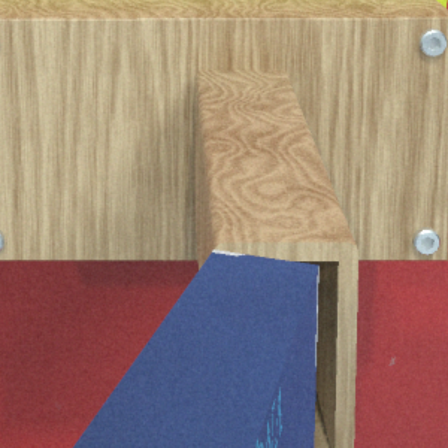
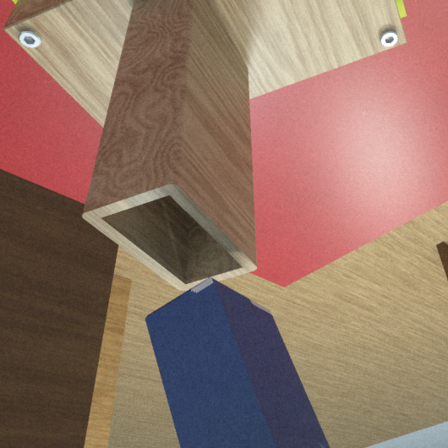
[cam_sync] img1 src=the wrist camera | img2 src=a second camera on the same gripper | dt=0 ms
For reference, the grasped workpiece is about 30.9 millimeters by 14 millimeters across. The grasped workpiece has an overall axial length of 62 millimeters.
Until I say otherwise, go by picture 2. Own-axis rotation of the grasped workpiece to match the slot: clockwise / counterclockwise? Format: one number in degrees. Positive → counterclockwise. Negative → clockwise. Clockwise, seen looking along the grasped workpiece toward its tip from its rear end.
1
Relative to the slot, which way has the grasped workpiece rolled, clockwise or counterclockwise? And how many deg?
1 deg clockwise
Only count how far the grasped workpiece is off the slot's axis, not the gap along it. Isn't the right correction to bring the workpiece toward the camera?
Yes
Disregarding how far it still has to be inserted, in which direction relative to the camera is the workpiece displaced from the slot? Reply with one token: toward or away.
away
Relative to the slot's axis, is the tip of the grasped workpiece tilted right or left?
left
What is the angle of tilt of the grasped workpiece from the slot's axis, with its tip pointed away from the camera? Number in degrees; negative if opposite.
-1
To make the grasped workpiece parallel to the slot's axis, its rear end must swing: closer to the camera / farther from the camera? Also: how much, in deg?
1 deg closer
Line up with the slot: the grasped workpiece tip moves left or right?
left
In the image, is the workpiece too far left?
No
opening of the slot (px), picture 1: (284, 363)
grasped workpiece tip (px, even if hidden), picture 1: (262, 375)
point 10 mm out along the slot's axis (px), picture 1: (294, 412)
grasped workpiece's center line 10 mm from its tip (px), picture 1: (247, 414)
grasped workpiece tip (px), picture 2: (214, 311)
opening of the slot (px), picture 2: (178, 244)
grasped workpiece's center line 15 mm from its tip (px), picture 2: (240, 383)
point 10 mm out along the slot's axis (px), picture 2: (174, 288)
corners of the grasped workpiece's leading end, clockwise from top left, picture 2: (148, 314), (209, 277), (266, 309), (218, 338)
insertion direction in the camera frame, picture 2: [-0.11, -0.71, 0.70]
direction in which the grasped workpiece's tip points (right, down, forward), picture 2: [-0.44, -0.69, 0.57]
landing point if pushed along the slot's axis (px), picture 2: (215, 254)
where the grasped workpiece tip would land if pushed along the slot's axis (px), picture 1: (252, 314)
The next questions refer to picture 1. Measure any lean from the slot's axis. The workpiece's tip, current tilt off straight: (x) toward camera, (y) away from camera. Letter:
y
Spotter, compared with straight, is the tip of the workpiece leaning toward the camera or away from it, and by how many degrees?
Away from the camera, 14°
